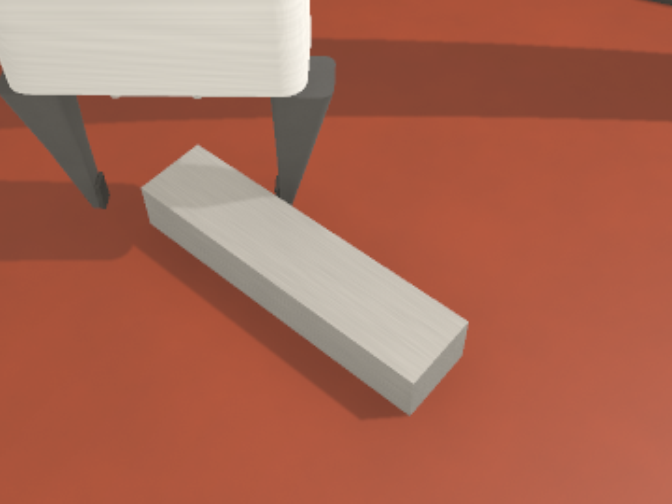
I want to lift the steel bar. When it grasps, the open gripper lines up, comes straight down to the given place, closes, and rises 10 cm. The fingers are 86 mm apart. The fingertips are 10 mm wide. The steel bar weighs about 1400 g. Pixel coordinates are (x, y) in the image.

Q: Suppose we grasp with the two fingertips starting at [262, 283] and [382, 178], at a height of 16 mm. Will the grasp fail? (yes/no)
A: yes
